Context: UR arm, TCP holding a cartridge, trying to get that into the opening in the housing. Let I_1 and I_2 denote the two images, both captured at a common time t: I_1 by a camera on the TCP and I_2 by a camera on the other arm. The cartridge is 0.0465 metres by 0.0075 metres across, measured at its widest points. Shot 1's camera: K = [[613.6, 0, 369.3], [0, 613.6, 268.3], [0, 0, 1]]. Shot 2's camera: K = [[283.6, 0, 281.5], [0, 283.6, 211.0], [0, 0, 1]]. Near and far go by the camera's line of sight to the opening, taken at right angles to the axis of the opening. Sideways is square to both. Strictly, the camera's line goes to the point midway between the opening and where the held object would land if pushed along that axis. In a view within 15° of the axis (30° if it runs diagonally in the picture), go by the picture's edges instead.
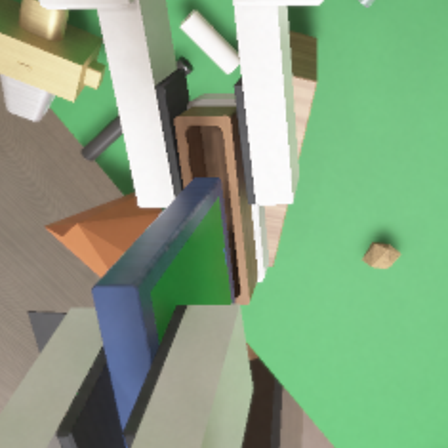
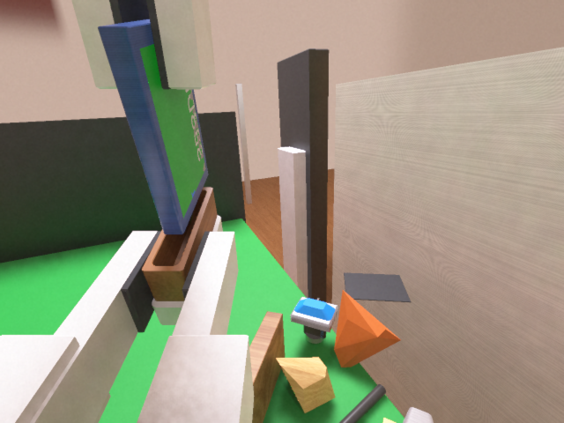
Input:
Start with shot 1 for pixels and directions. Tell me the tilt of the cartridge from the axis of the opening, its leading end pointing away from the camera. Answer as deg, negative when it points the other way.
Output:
0.0
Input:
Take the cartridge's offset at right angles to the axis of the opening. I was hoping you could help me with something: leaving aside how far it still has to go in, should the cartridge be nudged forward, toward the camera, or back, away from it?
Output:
forward
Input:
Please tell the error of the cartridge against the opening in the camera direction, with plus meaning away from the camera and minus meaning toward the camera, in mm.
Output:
+9.5 mm
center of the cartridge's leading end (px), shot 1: (217, 260)
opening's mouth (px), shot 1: (214, 216)
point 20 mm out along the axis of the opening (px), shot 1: (196, 243)
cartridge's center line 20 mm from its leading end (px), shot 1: (199, 292)
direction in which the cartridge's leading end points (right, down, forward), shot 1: [-0.02, -0.40, 0.92]
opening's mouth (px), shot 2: (183, 221)
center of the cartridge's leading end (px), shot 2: (189, 199)
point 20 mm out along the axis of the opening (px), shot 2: (172, 179)
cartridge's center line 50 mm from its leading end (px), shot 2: (160, 76)
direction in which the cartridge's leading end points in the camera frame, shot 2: [0.00, 0.80, 0.60]
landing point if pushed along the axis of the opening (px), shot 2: (190, 205)
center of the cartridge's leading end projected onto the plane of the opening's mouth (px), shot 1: (219, 256)
